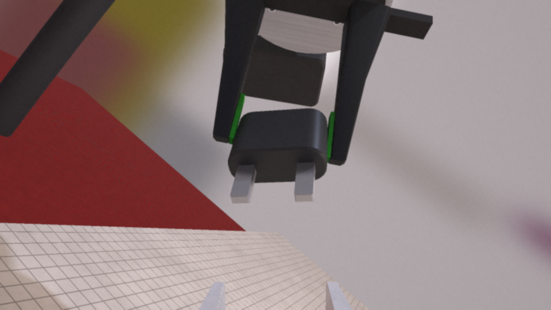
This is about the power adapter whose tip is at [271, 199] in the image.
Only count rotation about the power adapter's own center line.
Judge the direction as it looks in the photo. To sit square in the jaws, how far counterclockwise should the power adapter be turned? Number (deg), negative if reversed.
-17

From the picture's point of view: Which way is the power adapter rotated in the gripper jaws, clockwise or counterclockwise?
Counterclockwise

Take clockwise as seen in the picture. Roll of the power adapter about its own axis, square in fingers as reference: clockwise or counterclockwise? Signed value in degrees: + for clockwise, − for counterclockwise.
-17

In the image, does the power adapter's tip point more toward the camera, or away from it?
Toward
